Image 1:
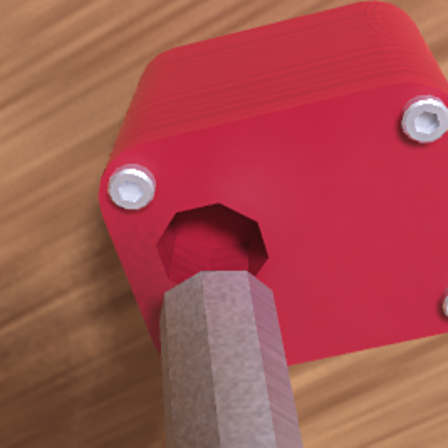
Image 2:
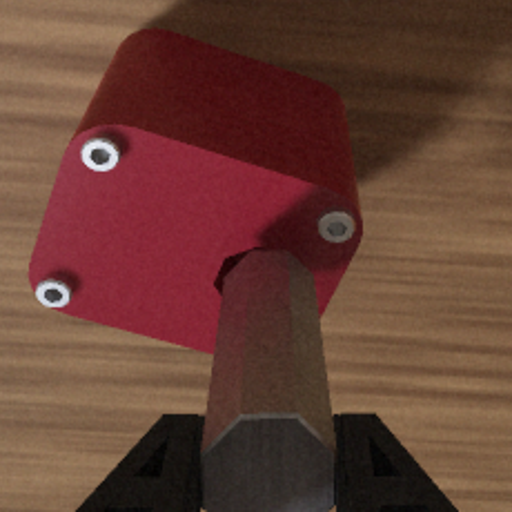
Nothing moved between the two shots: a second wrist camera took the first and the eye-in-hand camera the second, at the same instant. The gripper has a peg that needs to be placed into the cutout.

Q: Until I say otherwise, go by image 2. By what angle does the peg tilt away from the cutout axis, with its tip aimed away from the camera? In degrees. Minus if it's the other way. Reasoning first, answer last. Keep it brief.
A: Tip at (269, 292)
30 mm back along its center line: (269, 428)
If it were straight, that would be at (263, 494)
The difference has a component of 53.2 px towards the camera
At about 5.82 px/mm, that's 53.2 / 5.82 = 9.1 mm
Its back end leans asin(9.1 / 30) = 18° that way, so its tip points away from the camera
=> 18
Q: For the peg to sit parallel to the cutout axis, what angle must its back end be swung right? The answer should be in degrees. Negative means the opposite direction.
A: -1
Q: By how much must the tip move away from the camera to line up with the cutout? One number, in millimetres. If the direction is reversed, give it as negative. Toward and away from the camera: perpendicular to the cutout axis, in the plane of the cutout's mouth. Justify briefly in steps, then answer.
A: Image 2: tip at (269, 292), cutout at (259, 283)
Image 1: tip at (215, 303), cutout at (212, 251)
Let g be the gap along the axis, d the offset away from image 2's camera, and s the offset to the right in image 2
s ≈ 1.7 mm
In image 2 it looks 1.4 mm out along the axis: 0.71 g + 0.7 d - 0.01 s = 1.4
In image 1 it looks 6.6 mm out along the axis: 0.59 g - 0.62 d + 0.52 s = 6.6
Solving: g = 5.7 mm, d = -3.8 mm
=> 3.8
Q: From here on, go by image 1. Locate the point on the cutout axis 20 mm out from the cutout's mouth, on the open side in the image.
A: (200, 358)
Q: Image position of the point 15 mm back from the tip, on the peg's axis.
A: (229, 412)
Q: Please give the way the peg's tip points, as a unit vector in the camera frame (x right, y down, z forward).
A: [-0.16, -0.58, 0.80]
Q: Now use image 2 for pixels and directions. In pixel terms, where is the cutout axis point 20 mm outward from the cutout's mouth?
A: (254, 393)
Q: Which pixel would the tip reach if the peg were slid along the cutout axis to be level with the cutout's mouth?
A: (270, 265)
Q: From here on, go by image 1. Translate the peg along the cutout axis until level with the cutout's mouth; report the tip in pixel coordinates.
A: (218, 276)
